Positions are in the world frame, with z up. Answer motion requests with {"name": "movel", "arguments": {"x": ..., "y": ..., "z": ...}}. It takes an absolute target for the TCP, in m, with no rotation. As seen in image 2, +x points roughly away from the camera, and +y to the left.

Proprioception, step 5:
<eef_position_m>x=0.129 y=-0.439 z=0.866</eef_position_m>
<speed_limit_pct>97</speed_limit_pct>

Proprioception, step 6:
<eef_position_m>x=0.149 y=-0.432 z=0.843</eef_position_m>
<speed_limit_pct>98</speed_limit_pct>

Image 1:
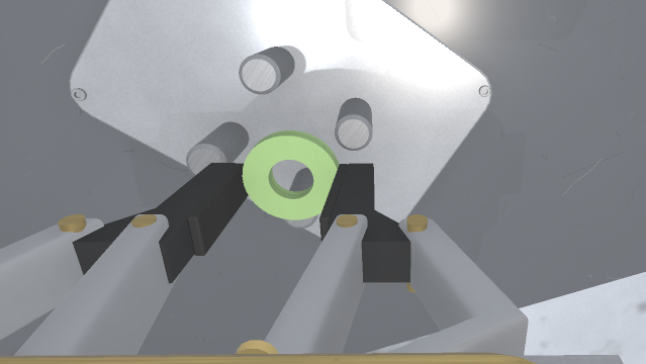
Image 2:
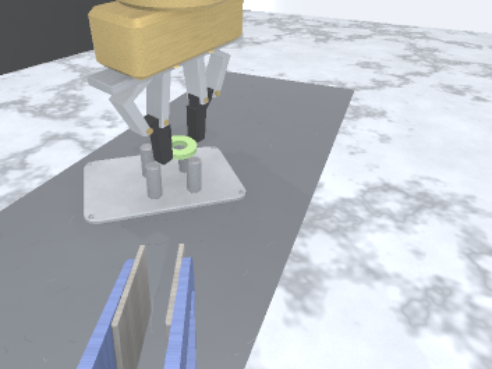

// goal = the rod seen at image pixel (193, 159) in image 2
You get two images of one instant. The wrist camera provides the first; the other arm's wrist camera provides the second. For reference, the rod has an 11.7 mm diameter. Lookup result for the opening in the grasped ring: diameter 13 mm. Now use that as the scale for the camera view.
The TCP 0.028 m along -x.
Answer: {"name": "movel", "arguments": {"x": 0.121, "y": -0.432, "z": 0.843}}

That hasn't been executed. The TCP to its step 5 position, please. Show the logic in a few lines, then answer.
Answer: Now at x=0.149 y=-0.432 z=0.843
Move by x=-0.020 y=-0.007 z=0.023
x: 0.149 - 0.020 = 0.129
y: -0.432 - 0.007 = -0.439
z: 0.843 + 0.023 = 0.866
=> {"name": "movel", "arguments": {"x": 0.129, "y": -0.439, "z": 0.866}}
